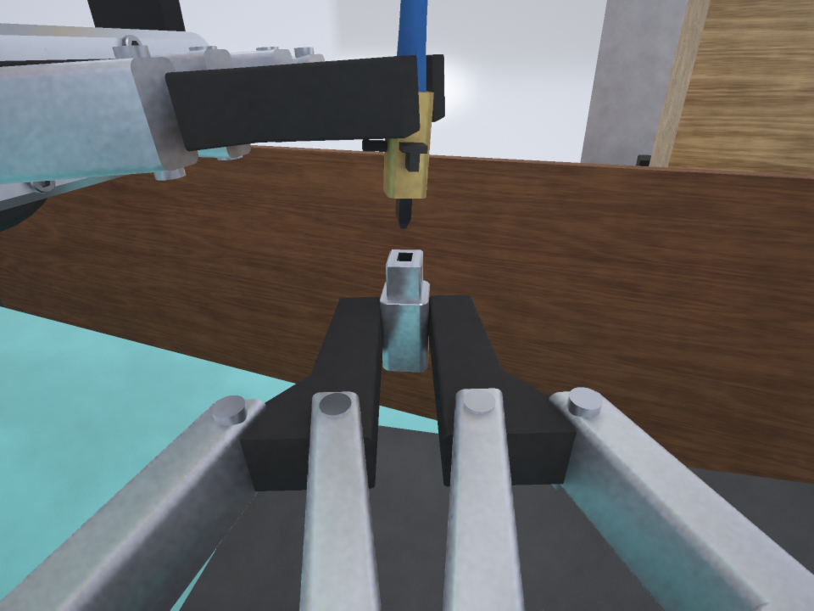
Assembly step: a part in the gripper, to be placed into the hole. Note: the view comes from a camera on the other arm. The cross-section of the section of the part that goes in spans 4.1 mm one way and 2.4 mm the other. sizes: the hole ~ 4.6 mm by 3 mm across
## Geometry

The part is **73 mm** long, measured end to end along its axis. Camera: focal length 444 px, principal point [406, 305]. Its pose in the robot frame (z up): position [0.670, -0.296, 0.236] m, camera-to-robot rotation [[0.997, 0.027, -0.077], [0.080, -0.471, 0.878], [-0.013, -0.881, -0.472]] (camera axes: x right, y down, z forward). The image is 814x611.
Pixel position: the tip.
[402, 227]
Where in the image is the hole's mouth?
[404, 256]
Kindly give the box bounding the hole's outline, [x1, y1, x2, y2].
[396, 252, 413, 261]
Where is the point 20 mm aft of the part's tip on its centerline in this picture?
[408, 119]
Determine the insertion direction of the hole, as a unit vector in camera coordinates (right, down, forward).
[0.01, 0.88, 0.48]
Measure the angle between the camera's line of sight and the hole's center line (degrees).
68
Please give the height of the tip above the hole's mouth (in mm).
5.9
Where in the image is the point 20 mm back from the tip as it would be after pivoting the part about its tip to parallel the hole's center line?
[400, 119]
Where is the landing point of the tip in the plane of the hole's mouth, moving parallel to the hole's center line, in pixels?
[403, 255]
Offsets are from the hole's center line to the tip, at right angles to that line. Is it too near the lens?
No
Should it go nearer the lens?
Yes
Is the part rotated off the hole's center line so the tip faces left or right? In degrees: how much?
4° left
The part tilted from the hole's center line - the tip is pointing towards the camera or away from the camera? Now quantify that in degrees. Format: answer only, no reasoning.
1° towards
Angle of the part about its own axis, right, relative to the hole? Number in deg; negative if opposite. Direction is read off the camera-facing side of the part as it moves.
15
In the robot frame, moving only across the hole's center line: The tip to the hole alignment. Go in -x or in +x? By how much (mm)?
0.5 mm +x
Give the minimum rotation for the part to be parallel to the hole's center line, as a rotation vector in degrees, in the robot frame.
[1, -4, 0]
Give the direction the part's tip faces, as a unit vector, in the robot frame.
[-0.07, -0.01, -1.00]
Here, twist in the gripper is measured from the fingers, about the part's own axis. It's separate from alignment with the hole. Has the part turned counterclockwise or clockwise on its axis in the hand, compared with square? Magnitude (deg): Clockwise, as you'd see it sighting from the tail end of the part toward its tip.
28° counterclockwise
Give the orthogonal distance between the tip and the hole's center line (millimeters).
1.0
